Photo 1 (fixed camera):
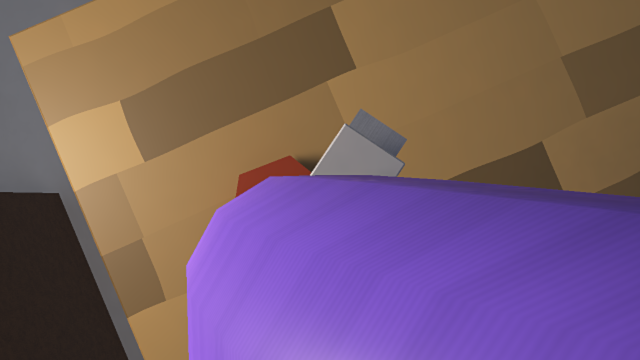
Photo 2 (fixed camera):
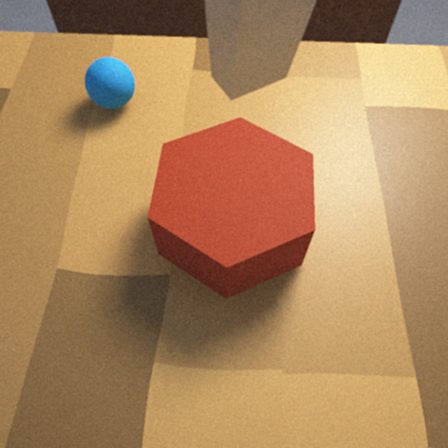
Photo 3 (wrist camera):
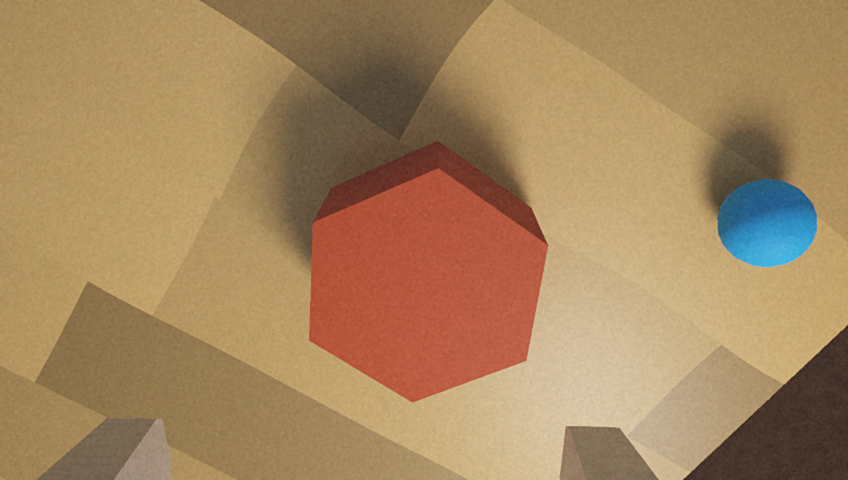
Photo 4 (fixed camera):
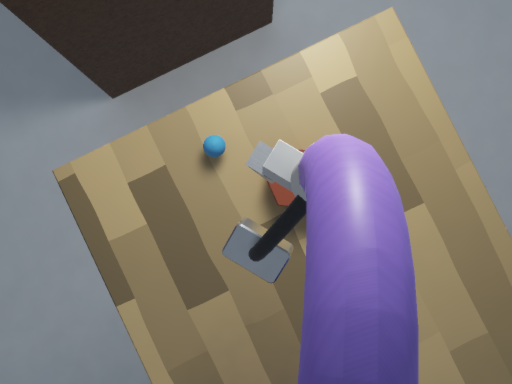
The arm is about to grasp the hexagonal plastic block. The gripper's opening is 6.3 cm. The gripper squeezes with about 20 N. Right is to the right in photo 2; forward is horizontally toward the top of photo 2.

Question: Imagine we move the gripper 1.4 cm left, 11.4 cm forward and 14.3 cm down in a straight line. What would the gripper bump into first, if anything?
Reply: The hexagonal plastic block
